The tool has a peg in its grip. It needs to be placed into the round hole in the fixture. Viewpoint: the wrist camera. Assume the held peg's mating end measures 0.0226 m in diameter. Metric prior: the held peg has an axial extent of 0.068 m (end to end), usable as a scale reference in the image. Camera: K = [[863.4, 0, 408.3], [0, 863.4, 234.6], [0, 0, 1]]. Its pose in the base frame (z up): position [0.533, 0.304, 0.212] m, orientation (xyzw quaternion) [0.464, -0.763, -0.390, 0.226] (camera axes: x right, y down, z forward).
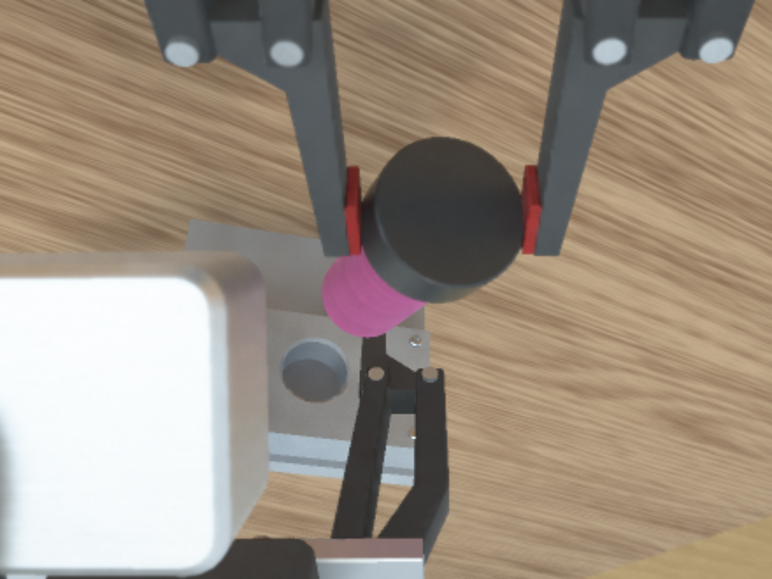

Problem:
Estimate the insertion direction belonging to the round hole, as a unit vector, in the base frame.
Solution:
[-0.75, 0.67, 0.00]
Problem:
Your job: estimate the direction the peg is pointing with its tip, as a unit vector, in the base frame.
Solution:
[-0.66, 0.69, -0.29]
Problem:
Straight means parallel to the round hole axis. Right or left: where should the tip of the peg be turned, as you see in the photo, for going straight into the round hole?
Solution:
right
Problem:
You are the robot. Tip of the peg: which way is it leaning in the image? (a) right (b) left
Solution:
b
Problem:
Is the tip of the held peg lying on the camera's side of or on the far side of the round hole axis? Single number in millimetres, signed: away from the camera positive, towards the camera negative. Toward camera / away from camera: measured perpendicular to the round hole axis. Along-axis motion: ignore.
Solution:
-22
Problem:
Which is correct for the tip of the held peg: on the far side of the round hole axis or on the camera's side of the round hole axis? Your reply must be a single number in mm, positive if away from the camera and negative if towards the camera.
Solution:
-22
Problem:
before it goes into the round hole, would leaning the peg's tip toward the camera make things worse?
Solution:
no
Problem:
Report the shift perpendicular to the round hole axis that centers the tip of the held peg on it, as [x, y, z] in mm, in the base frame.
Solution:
[0.5, 0.6, -22.4]
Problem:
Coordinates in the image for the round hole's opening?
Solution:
[315, 369]
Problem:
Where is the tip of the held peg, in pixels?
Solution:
[363, 295]
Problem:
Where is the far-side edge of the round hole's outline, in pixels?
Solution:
[325, 342]
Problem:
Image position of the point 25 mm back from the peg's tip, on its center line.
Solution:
[389, 270]
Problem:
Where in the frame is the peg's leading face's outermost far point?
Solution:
[375, 264]
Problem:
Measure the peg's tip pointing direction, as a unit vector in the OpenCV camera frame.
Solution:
[-0.30, 0.30, 0.91]
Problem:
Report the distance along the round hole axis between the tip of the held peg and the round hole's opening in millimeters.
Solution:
87 mm
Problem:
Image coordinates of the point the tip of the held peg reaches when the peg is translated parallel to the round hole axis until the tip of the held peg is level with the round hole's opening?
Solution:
[312, 429]
